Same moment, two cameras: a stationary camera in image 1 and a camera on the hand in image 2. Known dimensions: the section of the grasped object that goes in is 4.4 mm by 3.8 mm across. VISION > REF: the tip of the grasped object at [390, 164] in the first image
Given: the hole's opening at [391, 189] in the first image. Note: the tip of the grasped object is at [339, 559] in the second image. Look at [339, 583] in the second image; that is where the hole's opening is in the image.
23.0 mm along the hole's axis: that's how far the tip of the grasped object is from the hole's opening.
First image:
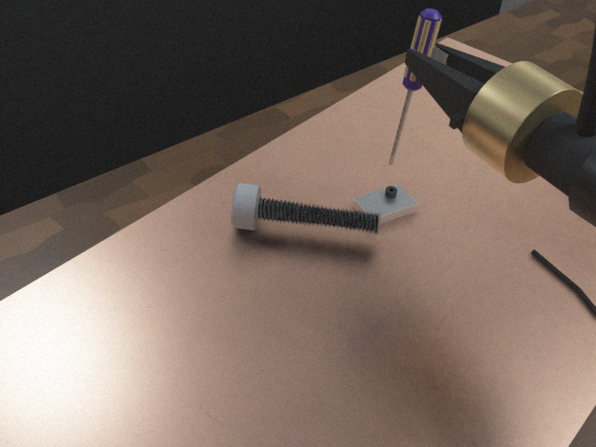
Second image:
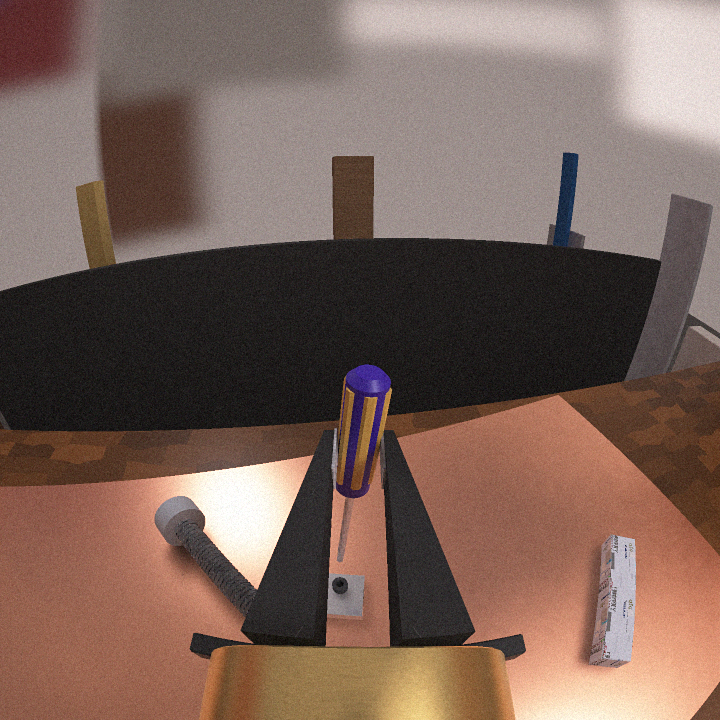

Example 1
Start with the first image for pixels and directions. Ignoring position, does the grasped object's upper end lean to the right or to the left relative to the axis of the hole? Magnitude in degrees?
right, 4.3°

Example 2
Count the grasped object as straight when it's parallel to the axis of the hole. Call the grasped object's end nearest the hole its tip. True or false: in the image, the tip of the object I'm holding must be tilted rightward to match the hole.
True

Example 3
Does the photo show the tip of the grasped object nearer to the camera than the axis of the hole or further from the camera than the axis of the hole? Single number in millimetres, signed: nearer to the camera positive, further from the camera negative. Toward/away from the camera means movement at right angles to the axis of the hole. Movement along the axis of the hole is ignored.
-5.6

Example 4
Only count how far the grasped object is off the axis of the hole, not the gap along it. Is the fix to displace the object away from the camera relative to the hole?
No

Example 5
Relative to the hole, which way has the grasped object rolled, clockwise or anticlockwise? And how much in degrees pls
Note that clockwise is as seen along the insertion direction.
Hard to tell from this view: somewhere between 18.0° clockwise and 20.0° anticlockwise. A closer look or another angle would help.

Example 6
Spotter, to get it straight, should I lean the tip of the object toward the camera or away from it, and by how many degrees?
Away from the camera, 4.6°

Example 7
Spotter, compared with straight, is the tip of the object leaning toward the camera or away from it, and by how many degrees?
Toward the camera, 4.6°

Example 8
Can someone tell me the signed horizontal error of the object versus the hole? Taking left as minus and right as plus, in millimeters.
-4.6 mm

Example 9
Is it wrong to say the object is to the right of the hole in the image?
Yes
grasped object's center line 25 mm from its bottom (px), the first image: [397, 139]
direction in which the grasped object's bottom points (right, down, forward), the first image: [-0.14, 0.78, 0.61]
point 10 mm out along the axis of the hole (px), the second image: [339, 578]
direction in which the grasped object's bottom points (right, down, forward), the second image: [-0.11, 0.86, 0.49]
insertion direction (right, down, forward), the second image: [0.00, 0.87, 0.50]
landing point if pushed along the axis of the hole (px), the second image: [341, 574]
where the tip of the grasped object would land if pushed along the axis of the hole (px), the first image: [387, 184]
